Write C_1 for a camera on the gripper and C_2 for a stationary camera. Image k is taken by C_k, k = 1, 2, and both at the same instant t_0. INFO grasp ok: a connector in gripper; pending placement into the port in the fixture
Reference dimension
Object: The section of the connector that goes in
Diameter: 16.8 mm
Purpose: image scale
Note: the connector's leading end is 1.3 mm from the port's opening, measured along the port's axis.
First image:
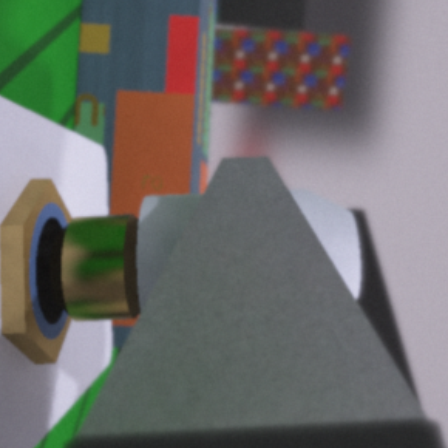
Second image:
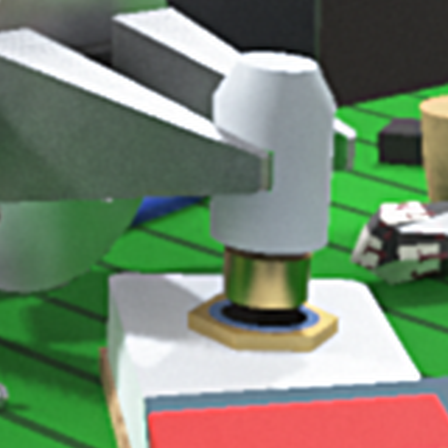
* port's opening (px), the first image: (53, 270)
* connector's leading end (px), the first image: (62, 269)
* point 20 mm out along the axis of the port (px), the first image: (178, 263)
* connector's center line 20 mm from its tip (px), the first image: (187, 263)
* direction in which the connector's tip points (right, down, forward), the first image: [-1.00, 0.04, -0.05]
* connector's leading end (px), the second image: (265, 307)
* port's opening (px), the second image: (264, 314)
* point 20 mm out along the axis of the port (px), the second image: (269, 213)
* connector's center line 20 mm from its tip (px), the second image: (270, 206)
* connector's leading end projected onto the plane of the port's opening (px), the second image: (264, 314)
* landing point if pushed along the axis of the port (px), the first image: (53, 269)
